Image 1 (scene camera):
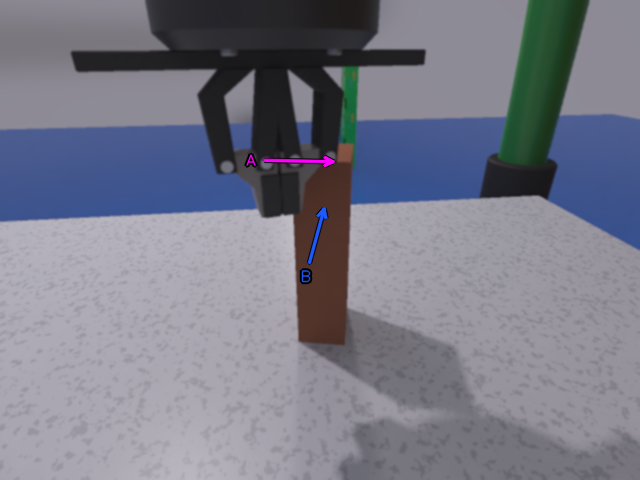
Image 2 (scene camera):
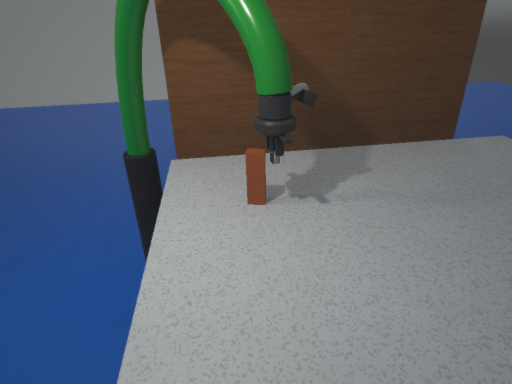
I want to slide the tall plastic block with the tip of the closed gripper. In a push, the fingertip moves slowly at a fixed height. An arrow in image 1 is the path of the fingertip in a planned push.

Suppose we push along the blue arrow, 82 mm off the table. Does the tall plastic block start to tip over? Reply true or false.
true
